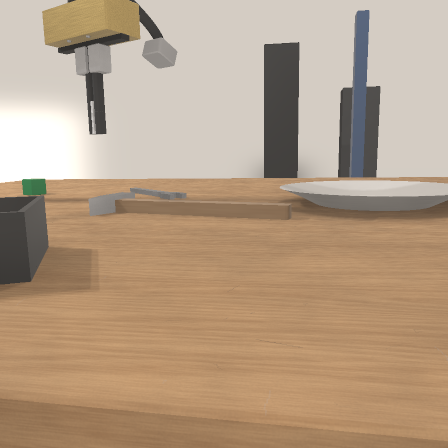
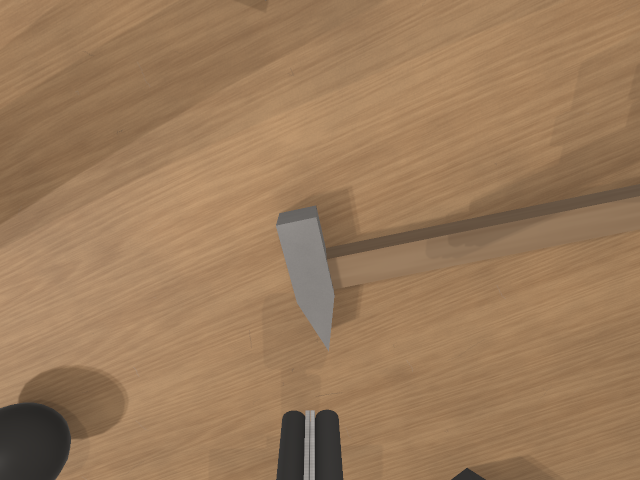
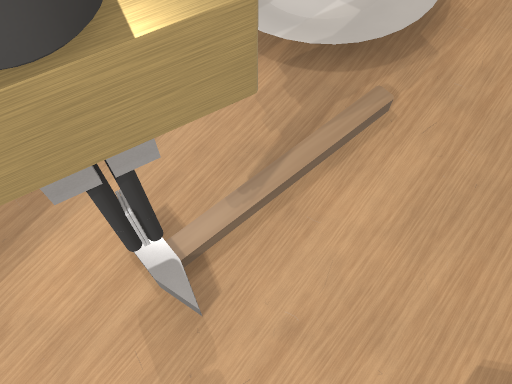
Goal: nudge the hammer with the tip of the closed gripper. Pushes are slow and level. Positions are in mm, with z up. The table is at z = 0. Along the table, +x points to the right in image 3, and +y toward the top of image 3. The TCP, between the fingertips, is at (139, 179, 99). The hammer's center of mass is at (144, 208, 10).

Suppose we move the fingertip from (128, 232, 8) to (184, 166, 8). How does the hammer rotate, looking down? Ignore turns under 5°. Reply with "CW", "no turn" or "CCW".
CW
